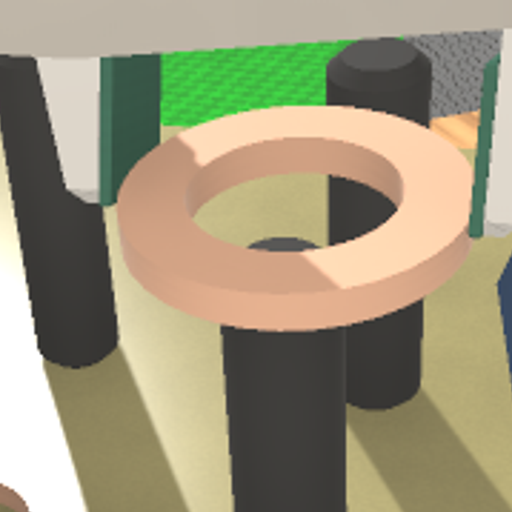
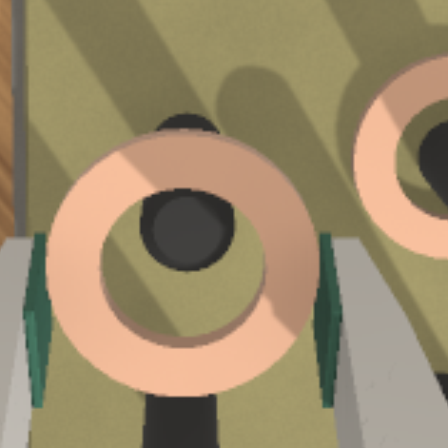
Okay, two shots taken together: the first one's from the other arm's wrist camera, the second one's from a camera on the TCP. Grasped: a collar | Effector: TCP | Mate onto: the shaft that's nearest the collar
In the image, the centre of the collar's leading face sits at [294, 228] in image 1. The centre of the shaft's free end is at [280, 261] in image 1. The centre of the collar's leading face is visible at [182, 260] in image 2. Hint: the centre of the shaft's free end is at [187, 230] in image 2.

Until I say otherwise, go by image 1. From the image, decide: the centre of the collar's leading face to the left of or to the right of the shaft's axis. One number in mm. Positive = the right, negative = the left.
2
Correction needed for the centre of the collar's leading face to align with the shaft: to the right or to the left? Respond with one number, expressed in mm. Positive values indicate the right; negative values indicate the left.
-2
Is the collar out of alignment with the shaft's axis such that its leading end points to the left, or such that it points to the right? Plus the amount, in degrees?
0°
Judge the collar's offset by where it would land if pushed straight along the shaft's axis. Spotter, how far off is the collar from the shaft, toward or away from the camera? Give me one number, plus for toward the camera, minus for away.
-4 mm
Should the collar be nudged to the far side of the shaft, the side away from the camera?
No
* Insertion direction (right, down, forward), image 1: [0.12, 0.77, 0.63]
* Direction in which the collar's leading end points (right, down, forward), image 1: [0.12, 0.77, 0.63]
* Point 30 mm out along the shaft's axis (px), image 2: [187, 297]
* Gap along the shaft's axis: 2 mm
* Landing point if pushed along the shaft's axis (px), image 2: [182, 256]
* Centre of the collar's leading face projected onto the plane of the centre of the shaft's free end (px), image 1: [295, 242]
